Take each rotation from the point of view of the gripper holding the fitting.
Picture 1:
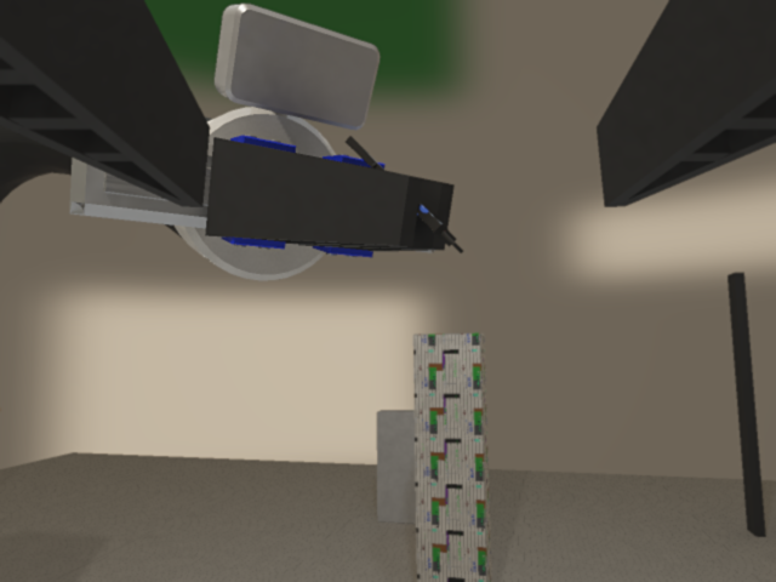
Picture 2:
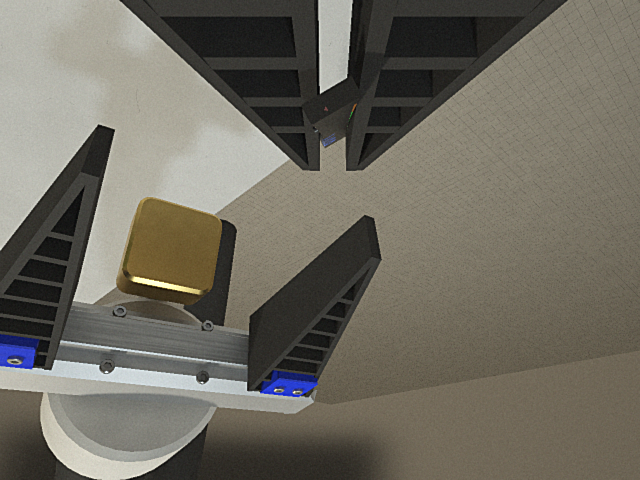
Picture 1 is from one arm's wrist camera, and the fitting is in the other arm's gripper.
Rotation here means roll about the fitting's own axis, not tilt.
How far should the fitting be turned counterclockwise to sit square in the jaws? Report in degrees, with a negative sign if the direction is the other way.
-29
